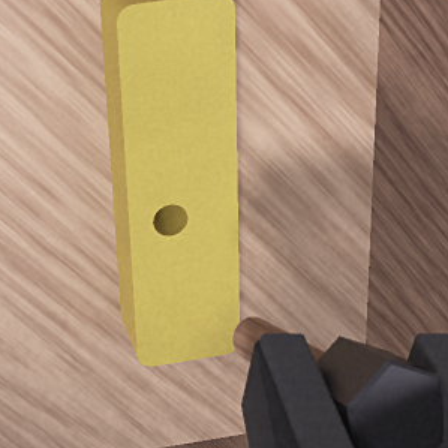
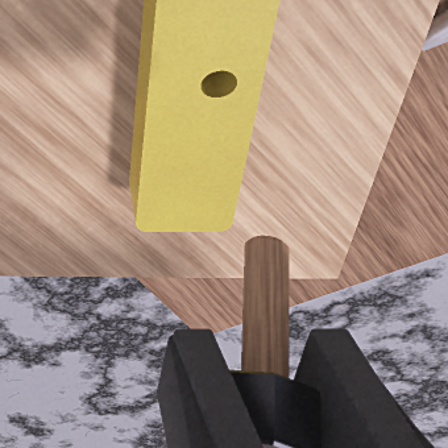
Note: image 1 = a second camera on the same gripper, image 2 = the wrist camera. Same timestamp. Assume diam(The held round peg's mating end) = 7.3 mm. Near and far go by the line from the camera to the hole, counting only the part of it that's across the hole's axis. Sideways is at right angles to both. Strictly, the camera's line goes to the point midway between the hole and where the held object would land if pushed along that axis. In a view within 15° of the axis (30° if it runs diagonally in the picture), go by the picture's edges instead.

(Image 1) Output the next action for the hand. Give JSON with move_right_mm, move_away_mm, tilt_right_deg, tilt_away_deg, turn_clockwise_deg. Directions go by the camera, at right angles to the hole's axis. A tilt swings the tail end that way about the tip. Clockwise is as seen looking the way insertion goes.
{"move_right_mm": -1.0, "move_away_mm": 1.7, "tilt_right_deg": -18, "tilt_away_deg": 11, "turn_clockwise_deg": 0}

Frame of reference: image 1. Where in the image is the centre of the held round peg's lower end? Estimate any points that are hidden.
[248, 336]

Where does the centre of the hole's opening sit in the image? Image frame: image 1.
[170, 220]

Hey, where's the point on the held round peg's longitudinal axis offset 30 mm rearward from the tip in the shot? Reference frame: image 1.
[370, 405]

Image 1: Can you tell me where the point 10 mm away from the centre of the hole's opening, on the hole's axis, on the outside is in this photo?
[185, 244]

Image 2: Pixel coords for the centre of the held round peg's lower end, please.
[266, 241]

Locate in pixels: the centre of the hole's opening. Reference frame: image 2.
[218, 84]

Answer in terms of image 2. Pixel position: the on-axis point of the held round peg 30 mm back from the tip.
[264, 415]

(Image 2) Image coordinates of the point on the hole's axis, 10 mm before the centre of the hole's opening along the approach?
[228, 114]

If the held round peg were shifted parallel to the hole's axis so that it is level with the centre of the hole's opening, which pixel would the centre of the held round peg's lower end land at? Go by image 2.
[216, 91]

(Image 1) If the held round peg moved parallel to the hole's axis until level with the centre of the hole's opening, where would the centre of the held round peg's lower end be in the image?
[171, 212]
